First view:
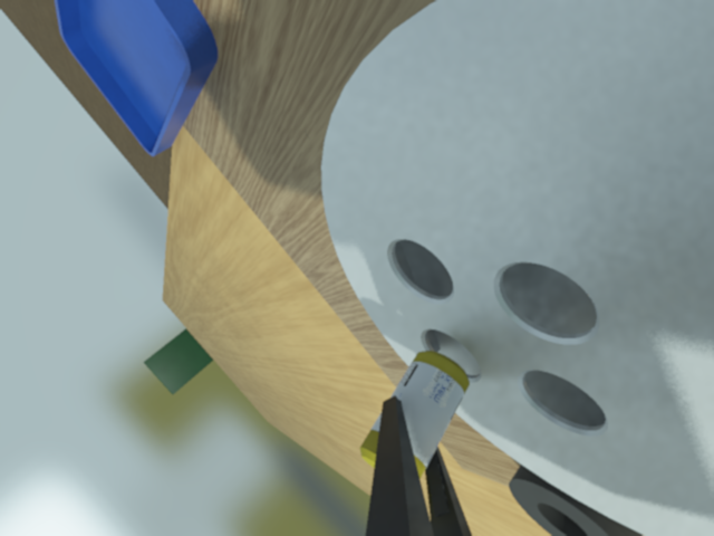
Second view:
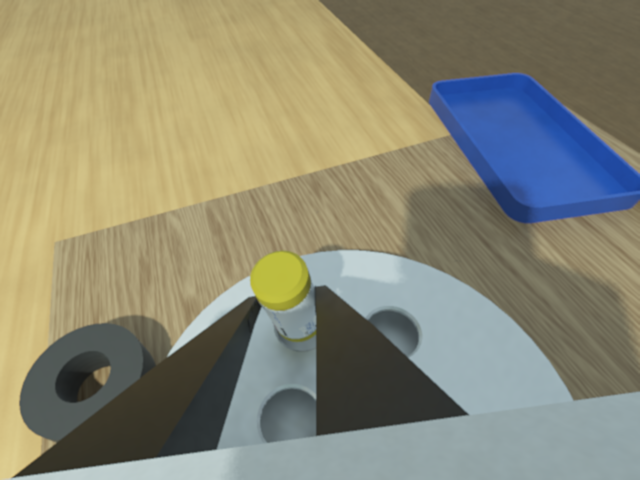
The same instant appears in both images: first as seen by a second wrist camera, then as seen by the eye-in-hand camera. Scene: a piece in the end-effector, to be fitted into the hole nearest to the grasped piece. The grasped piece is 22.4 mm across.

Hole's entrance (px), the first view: (449, 356)
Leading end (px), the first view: (444, 365)
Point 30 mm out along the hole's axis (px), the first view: (401, 413)
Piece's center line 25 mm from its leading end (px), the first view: (412, 421)
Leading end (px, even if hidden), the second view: (300, 320)
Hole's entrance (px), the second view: (302, 324)
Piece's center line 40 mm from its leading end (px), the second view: (280, 279)
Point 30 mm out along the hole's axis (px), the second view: (300, 290)
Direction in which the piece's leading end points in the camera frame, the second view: [0.17, 0.55, 0.82]
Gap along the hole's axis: 4 mm
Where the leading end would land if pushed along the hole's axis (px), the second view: (300, 324)
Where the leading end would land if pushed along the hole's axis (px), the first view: (450, 358)
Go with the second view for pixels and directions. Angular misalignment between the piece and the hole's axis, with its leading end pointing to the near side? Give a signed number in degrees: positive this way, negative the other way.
-4
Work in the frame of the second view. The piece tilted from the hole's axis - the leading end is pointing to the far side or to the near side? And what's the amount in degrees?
Far side, 4°
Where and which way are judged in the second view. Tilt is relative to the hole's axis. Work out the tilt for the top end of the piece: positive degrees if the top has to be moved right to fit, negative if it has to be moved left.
+9°
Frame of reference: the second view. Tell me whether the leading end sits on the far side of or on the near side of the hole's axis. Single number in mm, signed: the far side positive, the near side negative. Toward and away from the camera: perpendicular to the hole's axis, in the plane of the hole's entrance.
0
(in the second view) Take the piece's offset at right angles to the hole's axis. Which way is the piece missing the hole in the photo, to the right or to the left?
It's missing it to the left.
